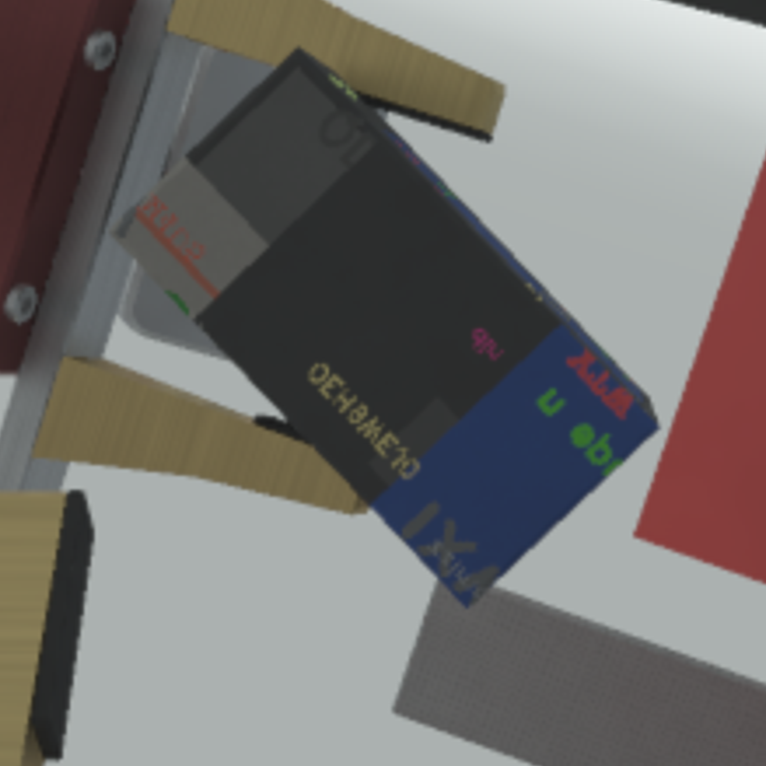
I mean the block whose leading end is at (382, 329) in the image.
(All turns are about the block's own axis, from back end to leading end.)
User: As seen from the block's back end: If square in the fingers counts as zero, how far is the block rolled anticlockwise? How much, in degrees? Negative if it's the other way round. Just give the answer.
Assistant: 28
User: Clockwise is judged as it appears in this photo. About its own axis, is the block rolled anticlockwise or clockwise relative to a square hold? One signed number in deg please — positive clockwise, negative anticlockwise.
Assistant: 28
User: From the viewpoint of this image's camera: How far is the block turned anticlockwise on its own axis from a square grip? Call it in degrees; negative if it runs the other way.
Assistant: -28
